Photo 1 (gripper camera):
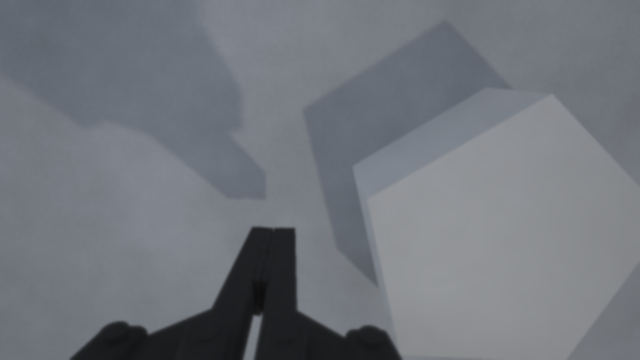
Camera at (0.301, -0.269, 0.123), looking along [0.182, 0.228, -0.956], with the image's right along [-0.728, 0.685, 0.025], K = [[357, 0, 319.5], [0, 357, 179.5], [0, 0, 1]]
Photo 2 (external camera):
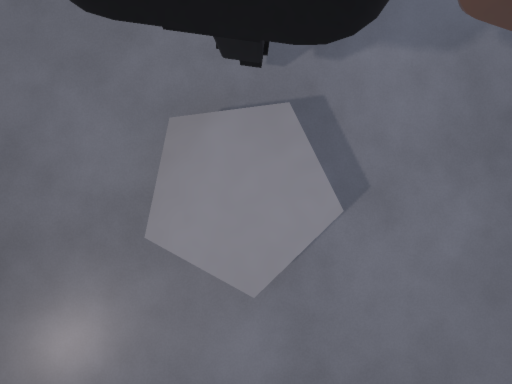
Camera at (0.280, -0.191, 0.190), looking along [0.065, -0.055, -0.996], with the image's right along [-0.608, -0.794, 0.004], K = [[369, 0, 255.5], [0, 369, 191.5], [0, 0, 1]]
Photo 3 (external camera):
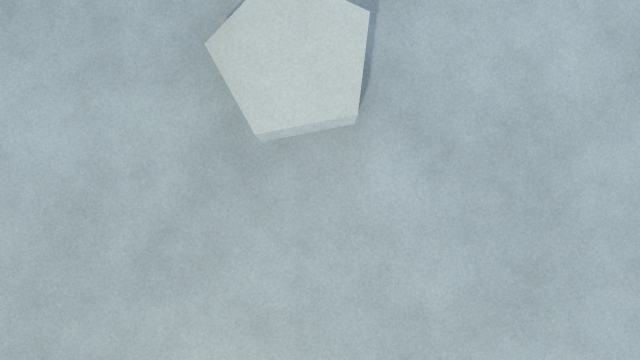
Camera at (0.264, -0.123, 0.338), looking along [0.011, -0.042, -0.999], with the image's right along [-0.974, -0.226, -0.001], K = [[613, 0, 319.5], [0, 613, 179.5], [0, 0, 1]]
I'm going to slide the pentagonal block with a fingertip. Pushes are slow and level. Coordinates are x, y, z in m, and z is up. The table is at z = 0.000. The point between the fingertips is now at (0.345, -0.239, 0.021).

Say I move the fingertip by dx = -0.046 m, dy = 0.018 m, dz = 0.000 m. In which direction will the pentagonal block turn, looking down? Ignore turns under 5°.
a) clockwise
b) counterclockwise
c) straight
a

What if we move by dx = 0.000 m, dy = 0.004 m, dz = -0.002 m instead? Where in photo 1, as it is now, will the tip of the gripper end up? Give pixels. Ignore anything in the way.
(283, 247)

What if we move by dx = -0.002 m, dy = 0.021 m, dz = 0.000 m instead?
(323, 278)

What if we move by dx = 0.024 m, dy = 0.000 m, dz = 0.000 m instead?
(222, 287)
